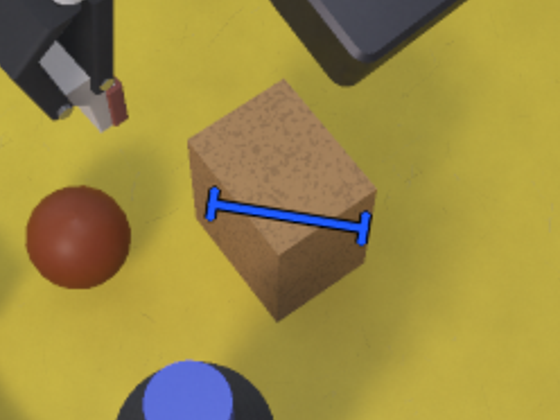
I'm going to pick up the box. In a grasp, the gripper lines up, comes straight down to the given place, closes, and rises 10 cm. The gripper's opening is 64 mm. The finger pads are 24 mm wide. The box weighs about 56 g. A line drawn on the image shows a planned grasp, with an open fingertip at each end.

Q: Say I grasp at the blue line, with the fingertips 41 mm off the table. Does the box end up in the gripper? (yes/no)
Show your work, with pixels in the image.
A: Open fingertips: (212, 203) and (363, 228)
Way in: a finger hits the box at (214, 139).
Answer: no
